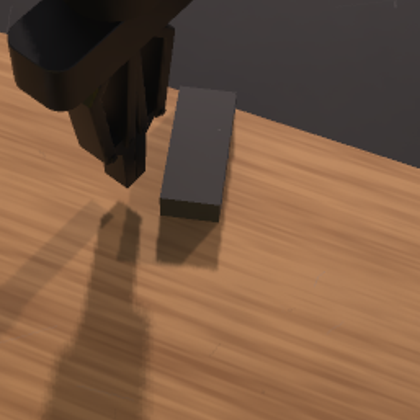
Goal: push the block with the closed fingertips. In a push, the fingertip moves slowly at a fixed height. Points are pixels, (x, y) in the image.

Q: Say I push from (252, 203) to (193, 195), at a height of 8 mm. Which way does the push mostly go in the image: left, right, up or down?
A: left

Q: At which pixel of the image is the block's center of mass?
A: (198, 152)

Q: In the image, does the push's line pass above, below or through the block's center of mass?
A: Below it

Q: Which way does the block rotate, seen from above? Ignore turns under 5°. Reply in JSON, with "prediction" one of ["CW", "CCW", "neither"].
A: {"prediction": "CW"}
